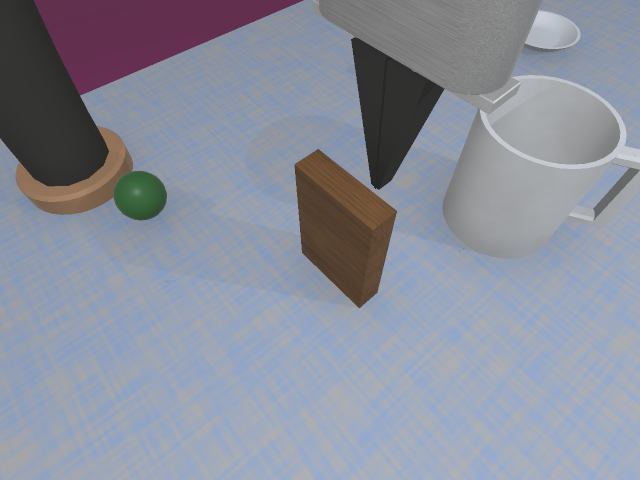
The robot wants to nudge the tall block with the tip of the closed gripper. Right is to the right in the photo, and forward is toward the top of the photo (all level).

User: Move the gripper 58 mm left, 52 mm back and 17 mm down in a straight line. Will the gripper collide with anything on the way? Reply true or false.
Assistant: true
